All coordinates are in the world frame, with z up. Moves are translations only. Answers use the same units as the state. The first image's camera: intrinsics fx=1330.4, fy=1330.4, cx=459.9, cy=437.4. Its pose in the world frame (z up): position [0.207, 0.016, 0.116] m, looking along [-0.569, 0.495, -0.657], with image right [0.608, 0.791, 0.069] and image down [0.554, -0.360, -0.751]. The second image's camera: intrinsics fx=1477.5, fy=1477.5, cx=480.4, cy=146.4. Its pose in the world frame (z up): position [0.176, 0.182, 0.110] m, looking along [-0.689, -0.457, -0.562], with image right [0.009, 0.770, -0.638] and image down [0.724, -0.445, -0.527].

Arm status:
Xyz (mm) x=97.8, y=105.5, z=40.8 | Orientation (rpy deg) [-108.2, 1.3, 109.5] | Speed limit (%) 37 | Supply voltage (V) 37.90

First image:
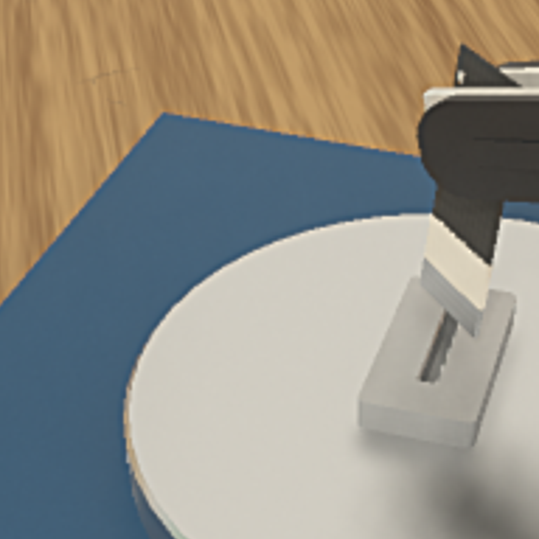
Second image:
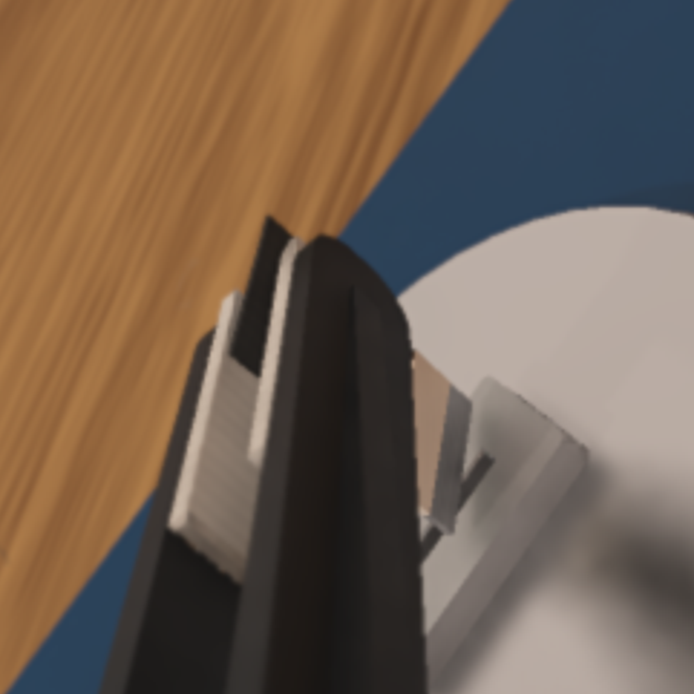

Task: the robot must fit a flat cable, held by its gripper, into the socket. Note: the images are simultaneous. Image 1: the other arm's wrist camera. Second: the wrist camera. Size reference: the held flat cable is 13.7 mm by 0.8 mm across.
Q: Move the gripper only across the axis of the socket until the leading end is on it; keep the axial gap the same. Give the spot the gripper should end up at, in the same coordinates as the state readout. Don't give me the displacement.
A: x=101.5, y=101.8, z=40.8
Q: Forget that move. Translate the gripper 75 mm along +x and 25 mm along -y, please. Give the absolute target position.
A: x=172.8, y=80.5, z=40.8
